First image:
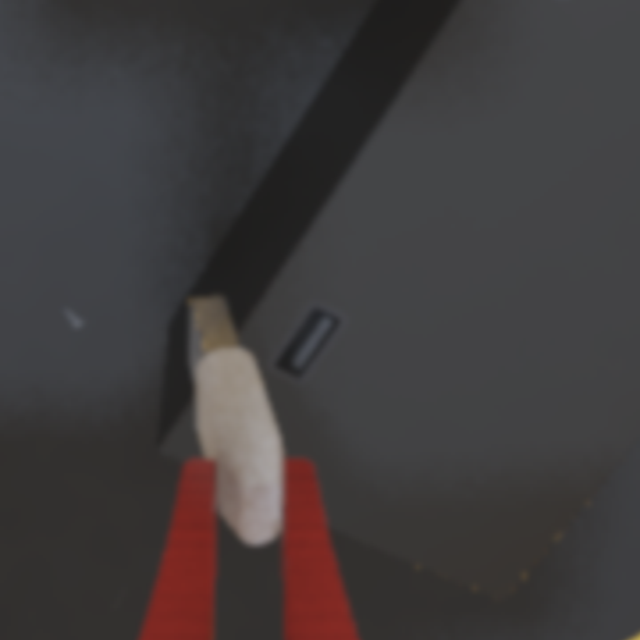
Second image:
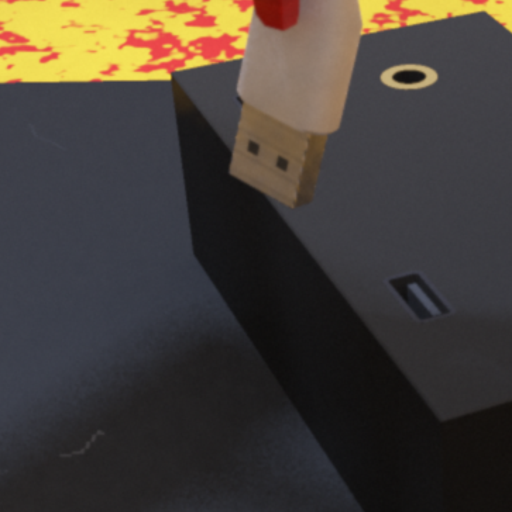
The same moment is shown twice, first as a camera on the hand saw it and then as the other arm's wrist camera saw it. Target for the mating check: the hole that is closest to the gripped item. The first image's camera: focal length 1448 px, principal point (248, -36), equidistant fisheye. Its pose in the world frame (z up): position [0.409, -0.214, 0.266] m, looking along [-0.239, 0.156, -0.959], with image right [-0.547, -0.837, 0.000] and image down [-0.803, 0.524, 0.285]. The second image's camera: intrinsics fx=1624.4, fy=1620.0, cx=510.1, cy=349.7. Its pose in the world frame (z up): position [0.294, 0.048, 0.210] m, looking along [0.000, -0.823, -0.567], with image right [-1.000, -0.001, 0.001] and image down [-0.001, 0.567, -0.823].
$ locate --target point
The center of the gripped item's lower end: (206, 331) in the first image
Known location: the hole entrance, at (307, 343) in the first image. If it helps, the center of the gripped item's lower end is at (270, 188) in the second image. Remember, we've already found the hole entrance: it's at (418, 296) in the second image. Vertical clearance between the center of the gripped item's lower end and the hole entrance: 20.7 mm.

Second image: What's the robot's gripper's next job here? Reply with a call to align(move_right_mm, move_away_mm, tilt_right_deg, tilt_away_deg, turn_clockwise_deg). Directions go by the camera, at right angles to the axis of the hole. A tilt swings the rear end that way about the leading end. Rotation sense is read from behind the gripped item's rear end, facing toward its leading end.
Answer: align(20.5, 1.7, -16, -3, 30)
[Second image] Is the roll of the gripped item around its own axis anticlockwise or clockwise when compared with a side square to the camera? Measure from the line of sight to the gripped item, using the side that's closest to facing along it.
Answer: Clockwise
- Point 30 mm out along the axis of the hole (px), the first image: (315, 459)
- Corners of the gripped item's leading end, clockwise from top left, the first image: (189, 298), (223, 295), (222, 361), (190, 365)
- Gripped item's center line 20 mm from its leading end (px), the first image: (237, 434)
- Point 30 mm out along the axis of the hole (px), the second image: (412, 116)
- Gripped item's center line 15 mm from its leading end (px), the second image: (291, 91)
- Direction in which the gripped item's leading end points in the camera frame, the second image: [-0.26, 0.84, 0.48]
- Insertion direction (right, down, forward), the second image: [0.00, 0.82, 0.57]
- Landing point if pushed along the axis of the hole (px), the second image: (281, 310)
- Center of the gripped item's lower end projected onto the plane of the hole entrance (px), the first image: (210, 258)
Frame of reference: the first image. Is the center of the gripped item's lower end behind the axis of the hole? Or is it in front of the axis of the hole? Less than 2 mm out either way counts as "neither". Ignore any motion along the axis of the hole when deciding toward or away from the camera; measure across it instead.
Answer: In front
